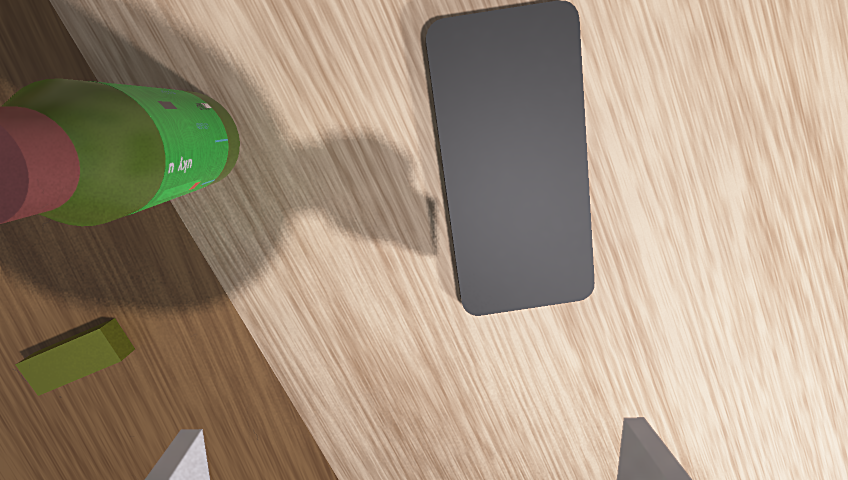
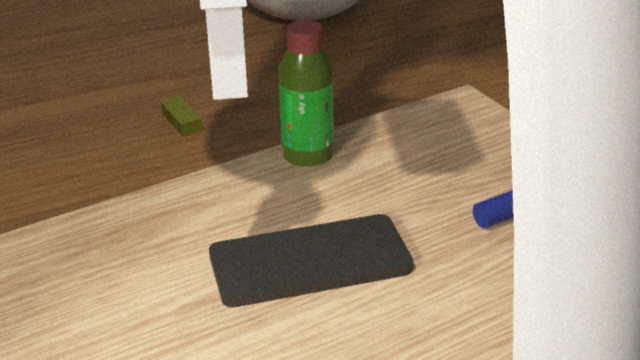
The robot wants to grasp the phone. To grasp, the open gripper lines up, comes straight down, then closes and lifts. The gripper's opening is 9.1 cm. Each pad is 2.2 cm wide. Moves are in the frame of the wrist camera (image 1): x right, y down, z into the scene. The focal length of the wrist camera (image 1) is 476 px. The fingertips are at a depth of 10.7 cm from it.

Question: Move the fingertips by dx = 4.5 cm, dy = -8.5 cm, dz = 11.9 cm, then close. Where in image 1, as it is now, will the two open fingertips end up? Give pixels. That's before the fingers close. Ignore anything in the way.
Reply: (419, 167) and (610, 164)

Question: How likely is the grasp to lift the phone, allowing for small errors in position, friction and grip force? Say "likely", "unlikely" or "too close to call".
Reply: too close to call

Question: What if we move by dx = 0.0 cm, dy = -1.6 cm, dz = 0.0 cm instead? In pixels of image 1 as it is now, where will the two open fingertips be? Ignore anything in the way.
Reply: (210, 397) and (616, 387)

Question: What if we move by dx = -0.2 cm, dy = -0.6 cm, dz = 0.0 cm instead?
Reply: (200, 443) and (606, 431)
